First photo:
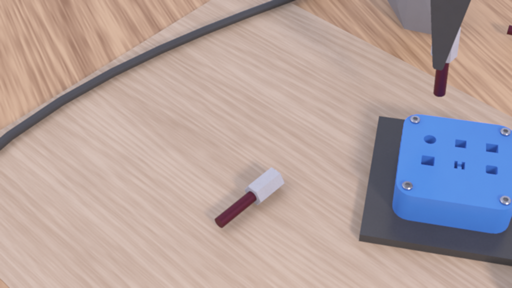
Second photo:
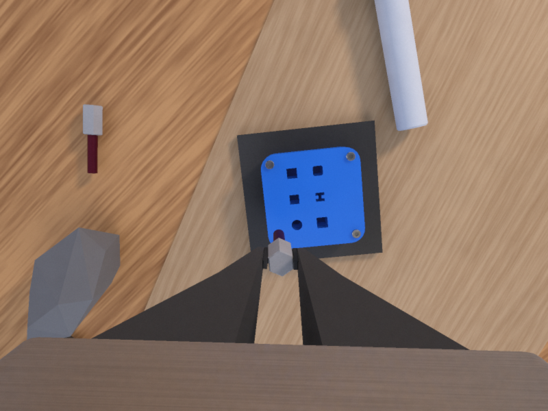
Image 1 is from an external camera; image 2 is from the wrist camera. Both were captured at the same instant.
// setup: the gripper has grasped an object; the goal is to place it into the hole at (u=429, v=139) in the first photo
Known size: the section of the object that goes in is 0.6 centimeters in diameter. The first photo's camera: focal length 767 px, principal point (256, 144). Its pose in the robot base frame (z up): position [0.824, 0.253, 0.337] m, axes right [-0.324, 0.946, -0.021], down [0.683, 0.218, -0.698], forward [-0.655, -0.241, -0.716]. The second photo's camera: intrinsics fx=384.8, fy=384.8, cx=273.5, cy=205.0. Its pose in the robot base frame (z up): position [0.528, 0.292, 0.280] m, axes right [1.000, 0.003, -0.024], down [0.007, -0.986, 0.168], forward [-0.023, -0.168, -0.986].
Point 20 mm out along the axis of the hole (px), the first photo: (435, 110)
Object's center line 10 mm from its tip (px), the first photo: (441, 78)
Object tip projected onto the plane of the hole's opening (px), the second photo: (279, 225)
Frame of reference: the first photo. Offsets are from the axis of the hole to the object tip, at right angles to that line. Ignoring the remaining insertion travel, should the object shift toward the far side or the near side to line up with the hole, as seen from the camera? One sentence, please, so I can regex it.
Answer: It should shift toward the near side.
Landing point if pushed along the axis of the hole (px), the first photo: (432, 125)
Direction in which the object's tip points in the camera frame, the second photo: [-0.01, -0.22, 0.97]
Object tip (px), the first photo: (439, 92)
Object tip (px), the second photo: (278, 234)
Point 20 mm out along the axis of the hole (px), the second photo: (298, 233)
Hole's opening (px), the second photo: (296, 225)
